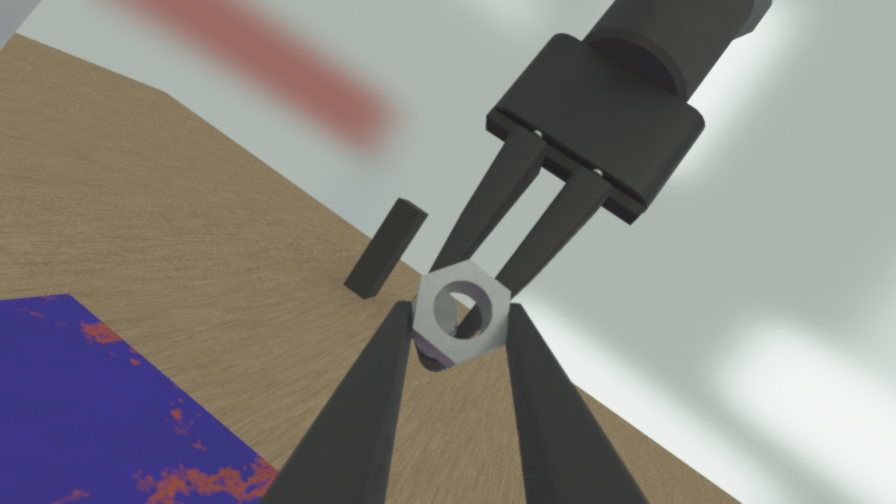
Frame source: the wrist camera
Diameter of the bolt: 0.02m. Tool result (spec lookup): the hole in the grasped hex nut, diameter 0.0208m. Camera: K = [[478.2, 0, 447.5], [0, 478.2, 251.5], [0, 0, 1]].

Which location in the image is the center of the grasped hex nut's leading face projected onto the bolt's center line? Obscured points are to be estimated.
(434, 307)
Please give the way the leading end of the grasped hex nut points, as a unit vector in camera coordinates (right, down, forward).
[-0.14, 0.33, 0.93]
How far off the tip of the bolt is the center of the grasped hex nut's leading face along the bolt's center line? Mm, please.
Unclear when looking along the axis: roughly 0 to 15 mm. A look from the side would help.
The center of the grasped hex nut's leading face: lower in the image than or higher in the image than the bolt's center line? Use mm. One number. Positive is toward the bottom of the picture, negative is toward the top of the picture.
4.4
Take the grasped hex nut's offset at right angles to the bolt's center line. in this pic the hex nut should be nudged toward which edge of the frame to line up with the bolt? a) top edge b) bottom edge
a
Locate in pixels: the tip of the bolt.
(434, 311)
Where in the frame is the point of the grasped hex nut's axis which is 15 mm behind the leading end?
(462, 310)
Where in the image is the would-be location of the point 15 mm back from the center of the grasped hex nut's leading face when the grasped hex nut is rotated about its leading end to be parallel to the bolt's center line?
(456, 310)
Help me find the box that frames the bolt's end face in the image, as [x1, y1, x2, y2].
[411, 289, 457, 334]
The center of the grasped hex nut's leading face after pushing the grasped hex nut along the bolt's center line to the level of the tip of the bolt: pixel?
(454, 322)
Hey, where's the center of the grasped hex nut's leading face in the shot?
(455, 319)
